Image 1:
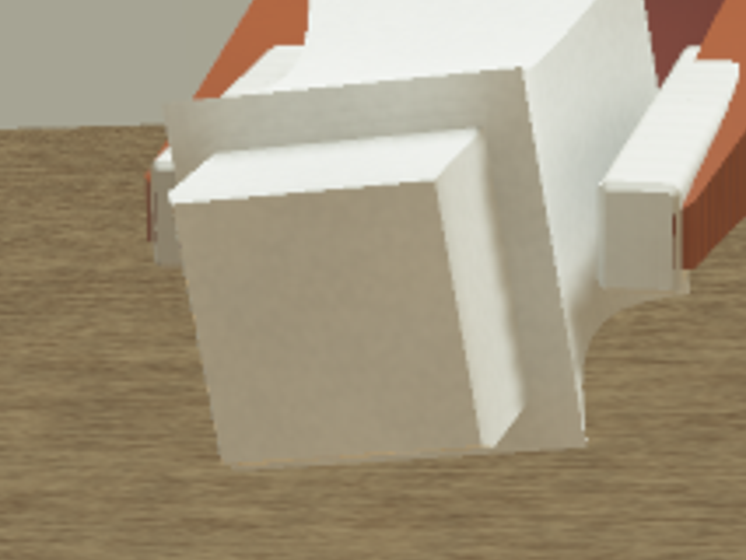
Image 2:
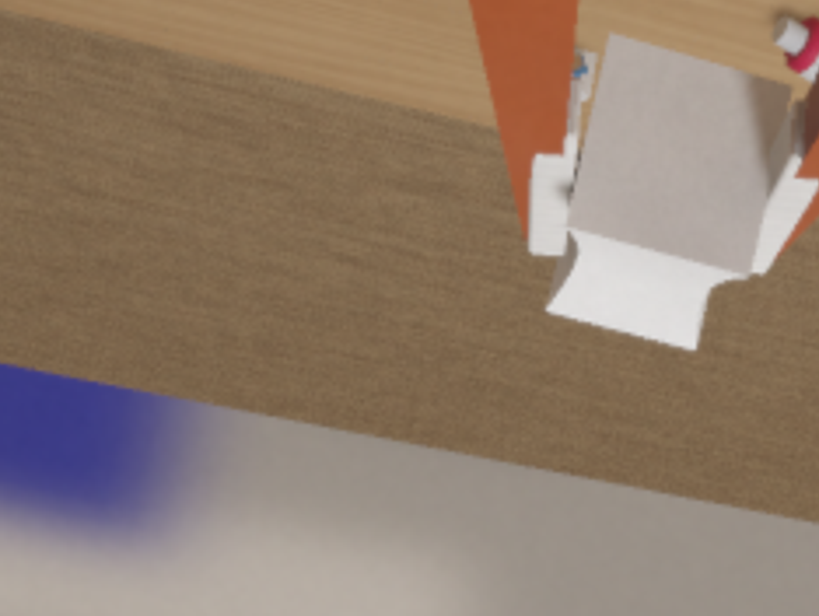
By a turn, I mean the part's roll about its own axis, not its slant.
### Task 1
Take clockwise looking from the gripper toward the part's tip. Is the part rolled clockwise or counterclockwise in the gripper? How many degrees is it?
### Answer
9° clockwise

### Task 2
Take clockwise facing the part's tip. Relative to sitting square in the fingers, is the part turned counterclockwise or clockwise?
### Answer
Counterclockwise

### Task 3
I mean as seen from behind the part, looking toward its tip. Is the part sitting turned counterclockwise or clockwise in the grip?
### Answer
Clockwise

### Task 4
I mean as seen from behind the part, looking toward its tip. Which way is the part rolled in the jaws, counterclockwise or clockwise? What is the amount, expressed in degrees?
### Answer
9° clockwise
